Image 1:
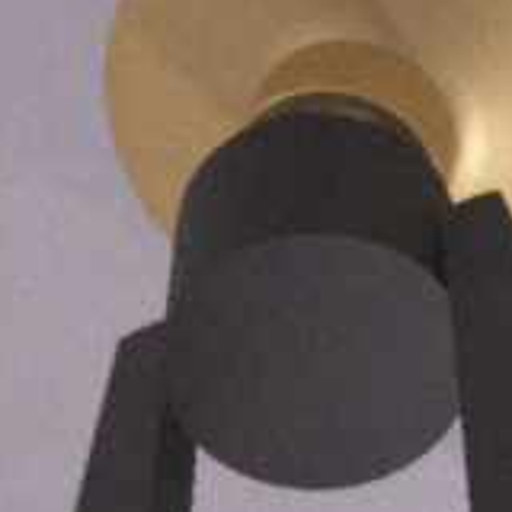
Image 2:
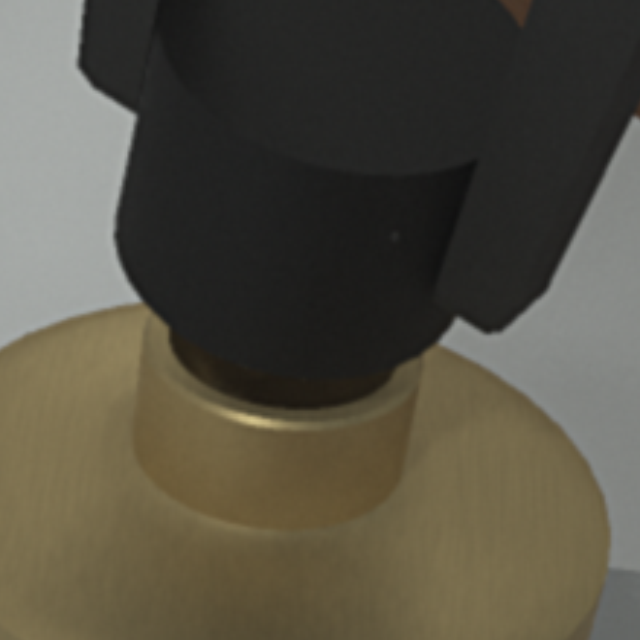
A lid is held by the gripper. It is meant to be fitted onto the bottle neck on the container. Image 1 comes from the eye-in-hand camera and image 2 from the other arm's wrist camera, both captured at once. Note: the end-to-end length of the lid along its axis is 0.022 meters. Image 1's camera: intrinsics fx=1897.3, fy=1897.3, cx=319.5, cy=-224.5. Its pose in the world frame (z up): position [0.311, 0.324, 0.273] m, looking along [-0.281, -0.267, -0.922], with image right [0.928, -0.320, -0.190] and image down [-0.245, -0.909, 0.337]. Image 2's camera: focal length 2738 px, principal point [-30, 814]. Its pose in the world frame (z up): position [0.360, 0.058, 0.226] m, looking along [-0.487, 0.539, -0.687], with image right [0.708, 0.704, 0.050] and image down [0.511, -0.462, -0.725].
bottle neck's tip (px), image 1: [334, 184]
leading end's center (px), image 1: [316, 233]
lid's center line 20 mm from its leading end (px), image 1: [316, 353]
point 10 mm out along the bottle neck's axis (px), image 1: [317, 235]
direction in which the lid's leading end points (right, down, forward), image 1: [0.00, -0.36, 0.93]
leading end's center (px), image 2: [289, 254]
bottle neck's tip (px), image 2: [283, 343]
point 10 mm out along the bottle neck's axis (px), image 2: [298, 243]
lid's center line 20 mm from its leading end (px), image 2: [343, 64]
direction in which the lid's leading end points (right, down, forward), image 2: [-0.12, 0.59, 0.80]
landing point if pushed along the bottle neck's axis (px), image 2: [276, 342]
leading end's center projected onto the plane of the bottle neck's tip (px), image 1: [331, 189]
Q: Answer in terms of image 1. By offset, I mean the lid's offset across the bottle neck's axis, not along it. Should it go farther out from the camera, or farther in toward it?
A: Farther in toward the camera, 0.6 mm.
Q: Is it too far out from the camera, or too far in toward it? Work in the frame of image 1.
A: Too far out from the camera, 0.6 mm.
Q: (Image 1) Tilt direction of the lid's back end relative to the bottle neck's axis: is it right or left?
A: right
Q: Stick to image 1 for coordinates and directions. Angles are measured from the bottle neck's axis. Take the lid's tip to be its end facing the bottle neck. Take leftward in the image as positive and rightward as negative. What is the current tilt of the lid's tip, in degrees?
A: 11°
